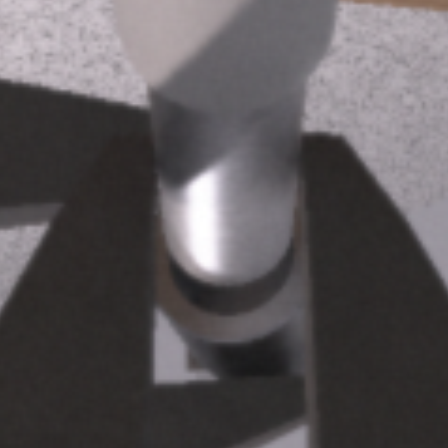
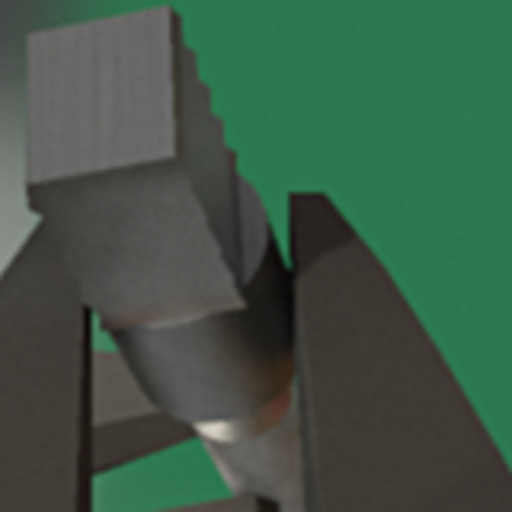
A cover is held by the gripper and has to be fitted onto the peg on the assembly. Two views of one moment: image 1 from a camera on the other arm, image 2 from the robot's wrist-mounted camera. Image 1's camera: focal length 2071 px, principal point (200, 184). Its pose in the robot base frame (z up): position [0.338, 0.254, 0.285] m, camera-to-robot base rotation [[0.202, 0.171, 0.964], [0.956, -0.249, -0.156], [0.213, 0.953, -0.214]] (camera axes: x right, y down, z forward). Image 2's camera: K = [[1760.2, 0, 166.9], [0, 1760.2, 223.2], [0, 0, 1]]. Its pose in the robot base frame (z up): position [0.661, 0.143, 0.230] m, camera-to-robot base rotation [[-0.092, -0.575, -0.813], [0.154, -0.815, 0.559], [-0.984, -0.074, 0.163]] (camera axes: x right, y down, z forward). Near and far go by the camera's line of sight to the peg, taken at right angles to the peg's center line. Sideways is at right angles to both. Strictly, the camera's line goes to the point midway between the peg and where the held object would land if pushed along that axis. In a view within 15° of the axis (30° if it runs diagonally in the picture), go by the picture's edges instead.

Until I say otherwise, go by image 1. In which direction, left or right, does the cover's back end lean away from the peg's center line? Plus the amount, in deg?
10° right
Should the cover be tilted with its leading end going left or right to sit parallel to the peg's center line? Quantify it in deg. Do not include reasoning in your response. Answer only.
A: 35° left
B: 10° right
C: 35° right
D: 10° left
B
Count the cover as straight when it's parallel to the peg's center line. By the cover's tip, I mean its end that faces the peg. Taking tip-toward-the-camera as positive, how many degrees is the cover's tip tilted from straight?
-4 degrees
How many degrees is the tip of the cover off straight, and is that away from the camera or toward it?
4°, away from the camera
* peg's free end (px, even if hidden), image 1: (228, 228)
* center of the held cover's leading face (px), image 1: (231, 254)
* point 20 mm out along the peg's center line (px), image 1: (228, 282)
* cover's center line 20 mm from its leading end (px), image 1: (266, 314)
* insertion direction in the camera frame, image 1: [-0.02, -0.28, -0.96]
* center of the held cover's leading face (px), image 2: (219, 343)
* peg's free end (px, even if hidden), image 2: (233, 380)
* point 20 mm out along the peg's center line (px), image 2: (198, 306)
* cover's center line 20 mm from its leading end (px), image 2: (162, 224)
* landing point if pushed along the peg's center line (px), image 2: (235, 377)
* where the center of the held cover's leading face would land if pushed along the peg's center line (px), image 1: (230, 226)
